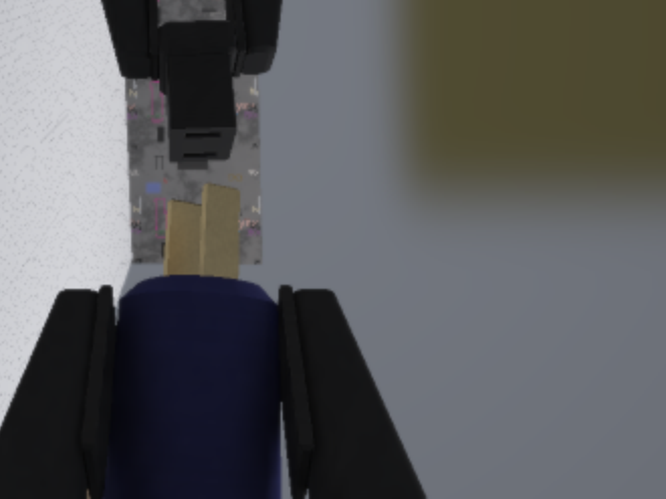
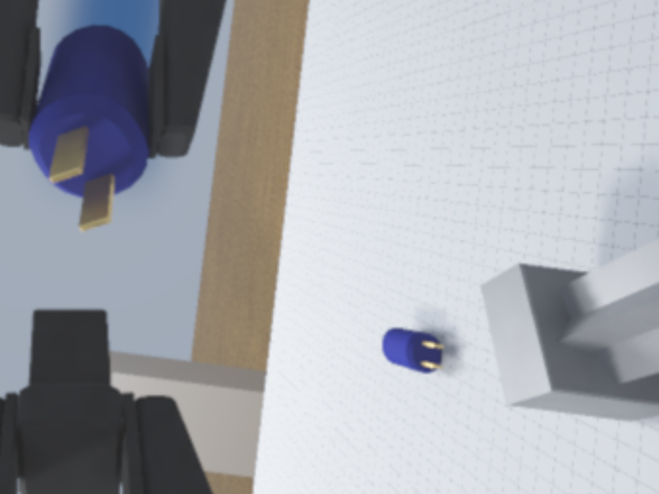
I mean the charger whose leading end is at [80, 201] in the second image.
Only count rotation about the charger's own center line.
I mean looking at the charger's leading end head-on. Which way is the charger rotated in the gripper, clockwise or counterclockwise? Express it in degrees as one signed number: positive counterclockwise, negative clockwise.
+29
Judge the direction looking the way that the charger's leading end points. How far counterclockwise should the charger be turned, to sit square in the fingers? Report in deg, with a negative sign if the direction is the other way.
+29
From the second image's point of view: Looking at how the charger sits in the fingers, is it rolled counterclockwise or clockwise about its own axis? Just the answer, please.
Counterclockwise
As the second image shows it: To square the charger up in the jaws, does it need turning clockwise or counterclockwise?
Clockwise
